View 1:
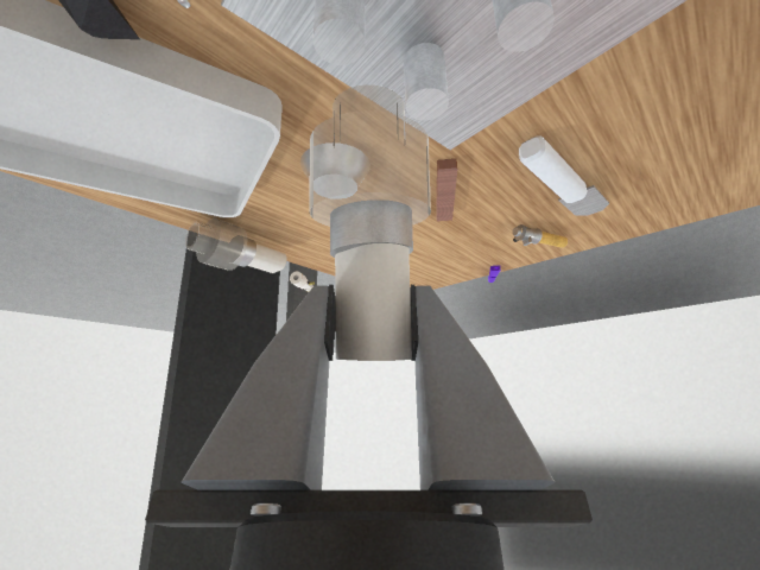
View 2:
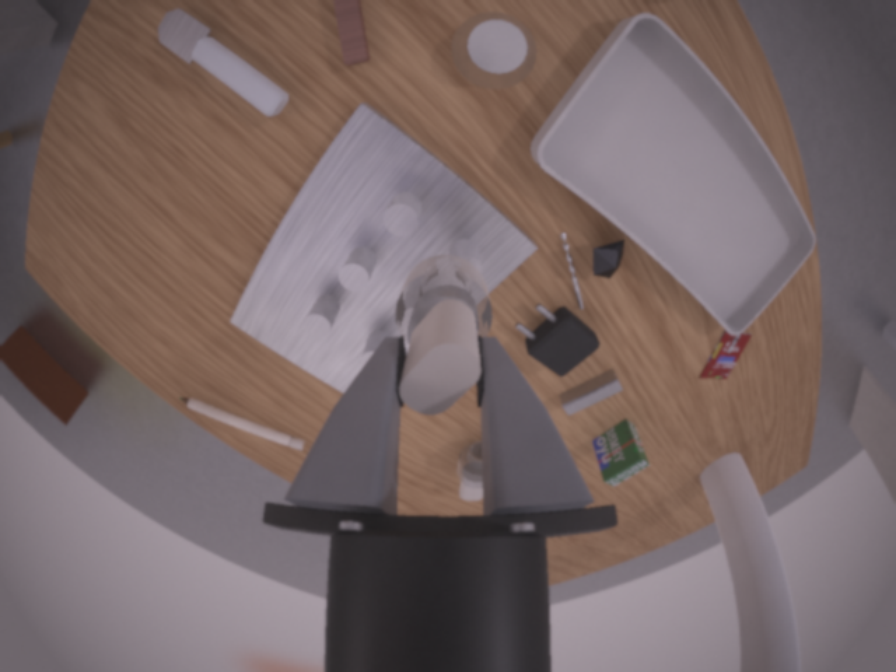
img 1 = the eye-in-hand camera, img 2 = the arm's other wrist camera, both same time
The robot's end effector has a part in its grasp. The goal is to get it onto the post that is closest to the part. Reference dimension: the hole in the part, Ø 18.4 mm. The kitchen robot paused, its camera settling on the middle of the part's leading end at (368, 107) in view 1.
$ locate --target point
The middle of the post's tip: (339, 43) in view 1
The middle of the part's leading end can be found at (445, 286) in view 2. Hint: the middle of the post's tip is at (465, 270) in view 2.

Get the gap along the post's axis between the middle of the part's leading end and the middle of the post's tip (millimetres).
23 mm
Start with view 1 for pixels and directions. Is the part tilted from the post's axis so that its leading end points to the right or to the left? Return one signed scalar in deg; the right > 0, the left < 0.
-1
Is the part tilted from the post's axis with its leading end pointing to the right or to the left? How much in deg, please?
Left, 1°
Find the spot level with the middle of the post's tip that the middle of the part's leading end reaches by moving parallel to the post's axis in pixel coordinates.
(368, 51)
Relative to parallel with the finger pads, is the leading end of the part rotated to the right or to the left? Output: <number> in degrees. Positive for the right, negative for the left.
-1
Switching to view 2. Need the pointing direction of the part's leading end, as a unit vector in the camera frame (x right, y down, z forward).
[0.02, -0.45, 0.89]
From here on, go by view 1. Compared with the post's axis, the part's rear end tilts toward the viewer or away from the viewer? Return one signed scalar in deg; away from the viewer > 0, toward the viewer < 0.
10
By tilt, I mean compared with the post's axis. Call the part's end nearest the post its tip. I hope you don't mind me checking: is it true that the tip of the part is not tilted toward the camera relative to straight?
No
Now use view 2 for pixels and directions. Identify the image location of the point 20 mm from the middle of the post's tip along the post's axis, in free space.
(465, 289)
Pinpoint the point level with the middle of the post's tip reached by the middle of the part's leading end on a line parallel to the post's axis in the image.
(446, 264)
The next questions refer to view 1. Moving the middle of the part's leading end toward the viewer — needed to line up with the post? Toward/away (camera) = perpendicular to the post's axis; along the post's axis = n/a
Yes
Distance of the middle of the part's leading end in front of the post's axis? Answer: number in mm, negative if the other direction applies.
-3
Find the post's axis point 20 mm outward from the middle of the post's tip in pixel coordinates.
(338, 91)
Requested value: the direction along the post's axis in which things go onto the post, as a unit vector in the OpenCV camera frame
[-0.02, -0.95, 0.31]
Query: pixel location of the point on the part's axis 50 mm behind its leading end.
(371, 261)
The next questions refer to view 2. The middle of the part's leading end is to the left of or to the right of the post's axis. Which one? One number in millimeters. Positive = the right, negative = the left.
-9
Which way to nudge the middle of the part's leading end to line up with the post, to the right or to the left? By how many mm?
Right, 9 mm
